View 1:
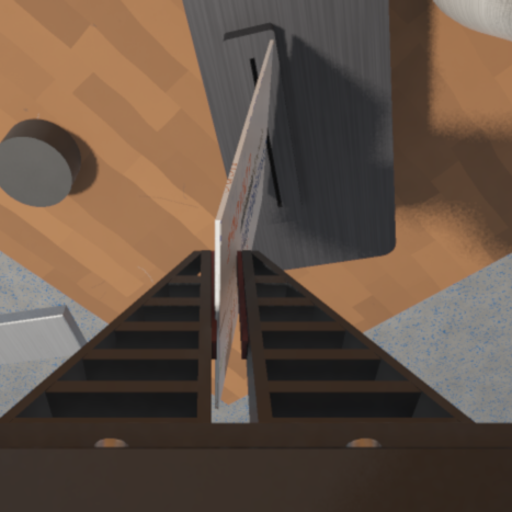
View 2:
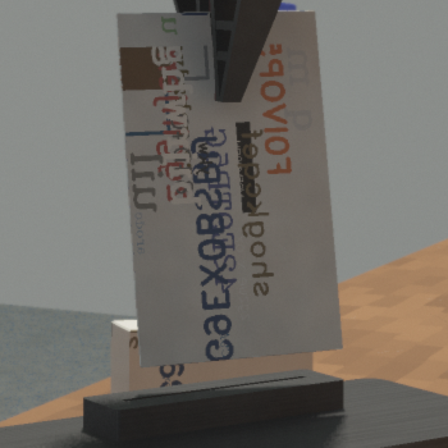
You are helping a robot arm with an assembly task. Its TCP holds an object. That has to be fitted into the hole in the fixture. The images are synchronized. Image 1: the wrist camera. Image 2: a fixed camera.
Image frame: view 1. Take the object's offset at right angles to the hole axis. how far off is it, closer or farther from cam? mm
closer, 7.5 mm
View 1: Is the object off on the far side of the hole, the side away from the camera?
No
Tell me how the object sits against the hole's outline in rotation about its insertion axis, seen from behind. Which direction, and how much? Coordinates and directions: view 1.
Clockwise, 14 degrees
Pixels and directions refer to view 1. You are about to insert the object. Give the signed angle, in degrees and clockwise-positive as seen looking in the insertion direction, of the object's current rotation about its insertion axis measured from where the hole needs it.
+14°
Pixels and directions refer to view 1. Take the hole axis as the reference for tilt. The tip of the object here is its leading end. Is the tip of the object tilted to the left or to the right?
The tip is tilted to the right.
